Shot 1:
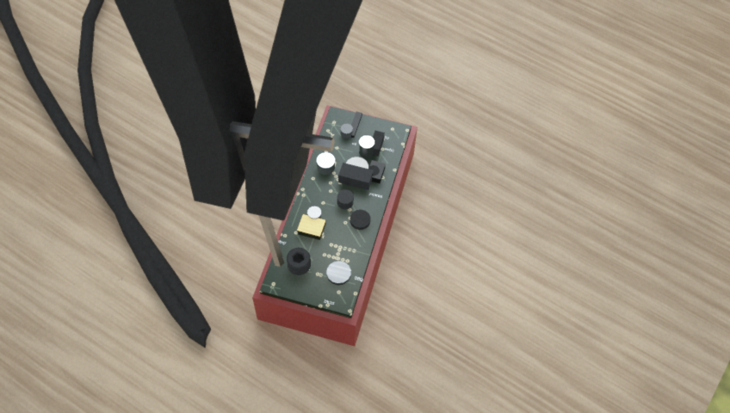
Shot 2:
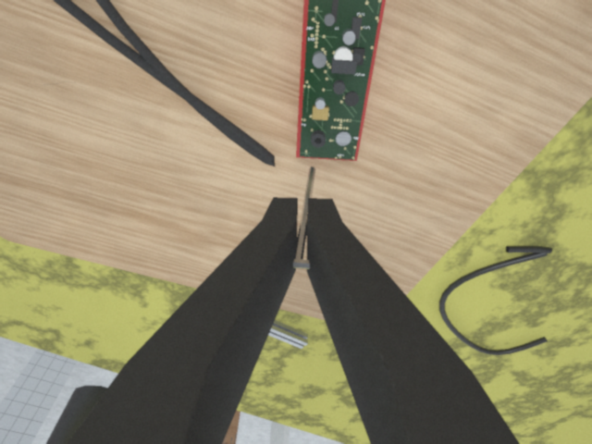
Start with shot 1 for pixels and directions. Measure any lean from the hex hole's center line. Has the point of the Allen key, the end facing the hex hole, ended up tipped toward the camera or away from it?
Toward the camera
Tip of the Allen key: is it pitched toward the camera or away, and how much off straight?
Toward, 2°
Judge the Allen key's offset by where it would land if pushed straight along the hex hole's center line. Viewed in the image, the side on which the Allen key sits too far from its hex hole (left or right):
Left
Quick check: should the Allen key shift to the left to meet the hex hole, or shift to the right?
It should shift to the right.
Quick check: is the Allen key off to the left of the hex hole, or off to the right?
It's off to the left.
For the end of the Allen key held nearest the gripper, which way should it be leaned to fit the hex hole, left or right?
right
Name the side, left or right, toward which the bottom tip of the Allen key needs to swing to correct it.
left
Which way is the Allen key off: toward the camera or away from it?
Toward the camera, 7.0 mm.
